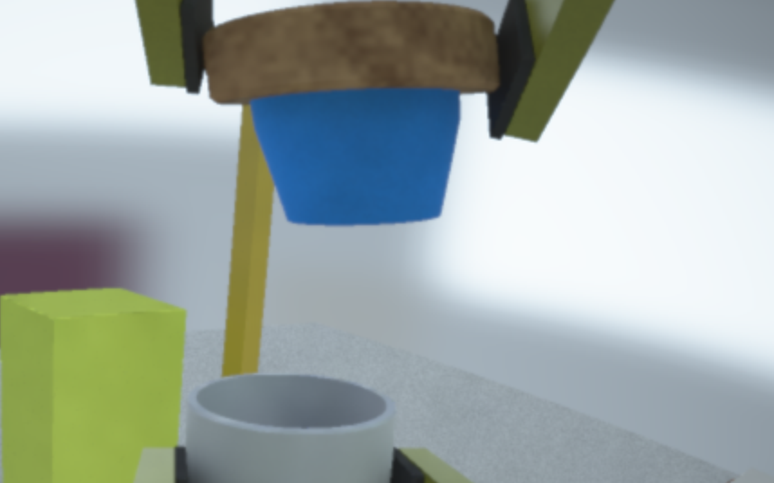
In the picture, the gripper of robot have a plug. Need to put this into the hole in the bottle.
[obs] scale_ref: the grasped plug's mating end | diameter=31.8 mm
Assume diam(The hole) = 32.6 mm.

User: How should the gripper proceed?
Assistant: Swing the plug's tail end 6 degrees right and 4 degrees away from the camera, pivoting on its leading end. Shift the plug 11 mm left and 4 mm away from the camera. Then guide it straight in.

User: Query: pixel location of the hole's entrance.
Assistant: [291, 398]

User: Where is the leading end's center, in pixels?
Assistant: [363, 216]

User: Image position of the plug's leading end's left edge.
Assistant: [287, 219]

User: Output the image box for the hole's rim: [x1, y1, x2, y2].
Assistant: [196, 374, 386, 428]

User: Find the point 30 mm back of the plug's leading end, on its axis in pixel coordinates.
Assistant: [348, 27]

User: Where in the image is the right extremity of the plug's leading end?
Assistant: [440, 214]

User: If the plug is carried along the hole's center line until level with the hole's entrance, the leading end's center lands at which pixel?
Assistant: [353, 408]

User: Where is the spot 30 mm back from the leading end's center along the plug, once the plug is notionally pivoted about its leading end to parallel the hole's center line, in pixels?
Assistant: [366, 29]
